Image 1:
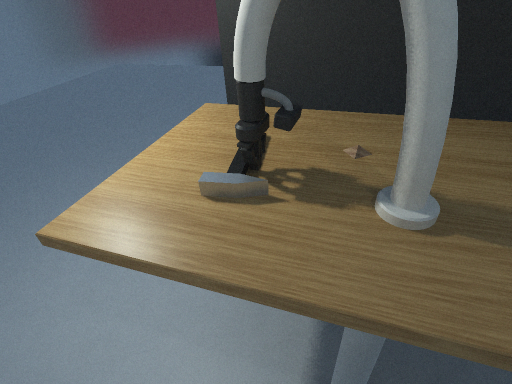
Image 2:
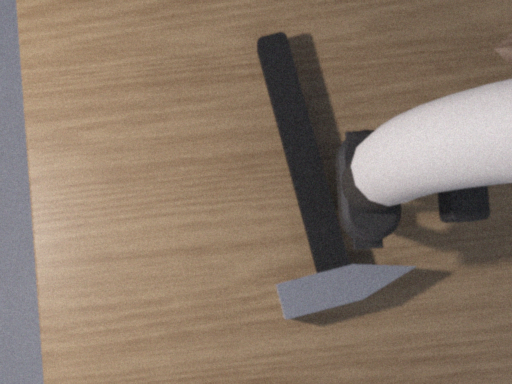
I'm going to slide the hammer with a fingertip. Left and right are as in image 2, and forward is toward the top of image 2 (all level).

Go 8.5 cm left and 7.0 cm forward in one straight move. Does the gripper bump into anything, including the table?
Yes.
